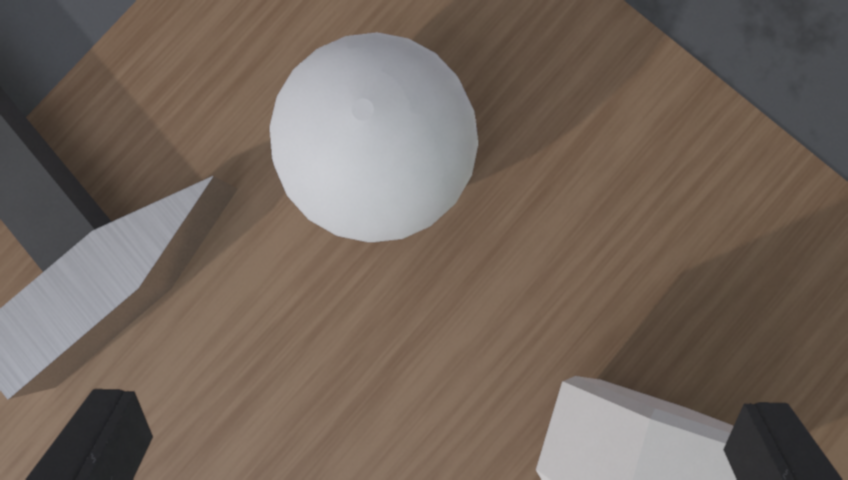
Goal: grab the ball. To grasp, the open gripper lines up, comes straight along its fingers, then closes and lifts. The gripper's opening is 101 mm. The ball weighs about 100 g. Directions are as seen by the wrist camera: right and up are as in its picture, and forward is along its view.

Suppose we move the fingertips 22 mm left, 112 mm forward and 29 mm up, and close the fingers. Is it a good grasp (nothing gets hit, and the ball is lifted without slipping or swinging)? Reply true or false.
false

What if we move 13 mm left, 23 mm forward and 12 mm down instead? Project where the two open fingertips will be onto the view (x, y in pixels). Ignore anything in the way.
[132, 439] and [612, 450]

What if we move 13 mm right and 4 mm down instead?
[220, 433] and [808, 446]
